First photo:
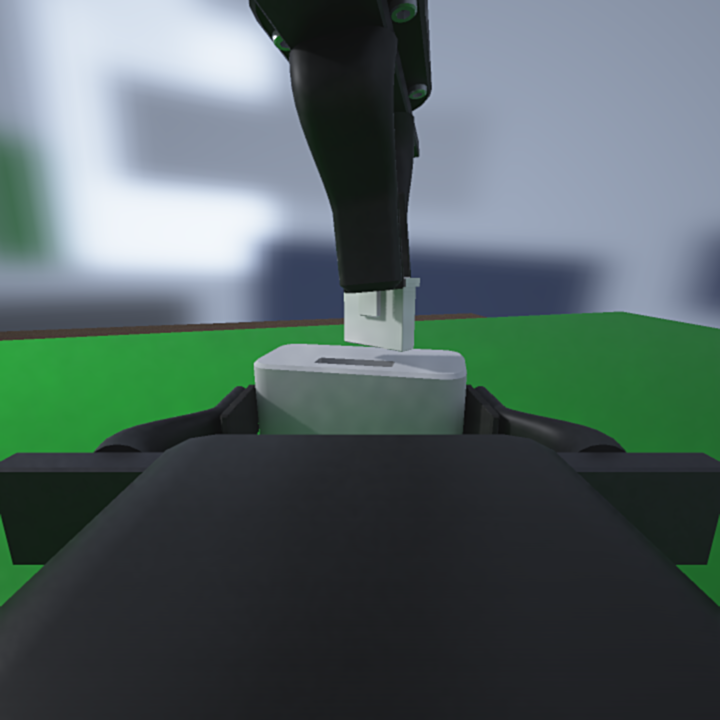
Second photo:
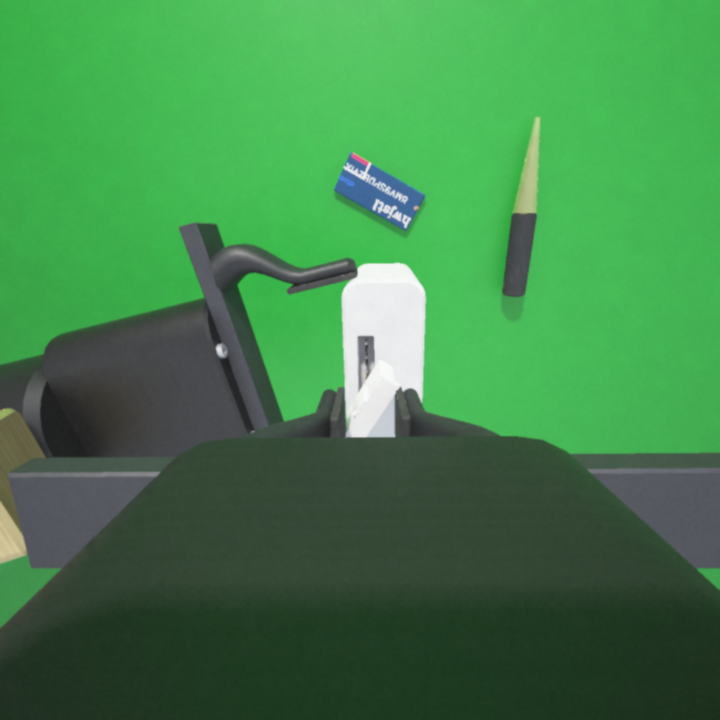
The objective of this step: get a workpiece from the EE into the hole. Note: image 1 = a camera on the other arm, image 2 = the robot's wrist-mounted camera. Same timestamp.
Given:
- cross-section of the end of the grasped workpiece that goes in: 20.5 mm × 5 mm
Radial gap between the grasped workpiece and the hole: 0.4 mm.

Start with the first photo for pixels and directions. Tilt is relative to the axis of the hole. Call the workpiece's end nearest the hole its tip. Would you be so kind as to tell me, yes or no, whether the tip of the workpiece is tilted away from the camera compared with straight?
No
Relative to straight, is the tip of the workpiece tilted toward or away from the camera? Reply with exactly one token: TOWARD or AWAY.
TOWARD
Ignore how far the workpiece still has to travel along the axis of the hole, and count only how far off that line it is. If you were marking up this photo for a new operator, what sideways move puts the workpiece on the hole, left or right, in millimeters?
Left, 6.1 mm
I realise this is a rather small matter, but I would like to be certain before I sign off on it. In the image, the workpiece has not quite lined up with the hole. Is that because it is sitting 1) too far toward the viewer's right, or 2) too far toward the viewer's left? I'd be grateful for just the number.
1
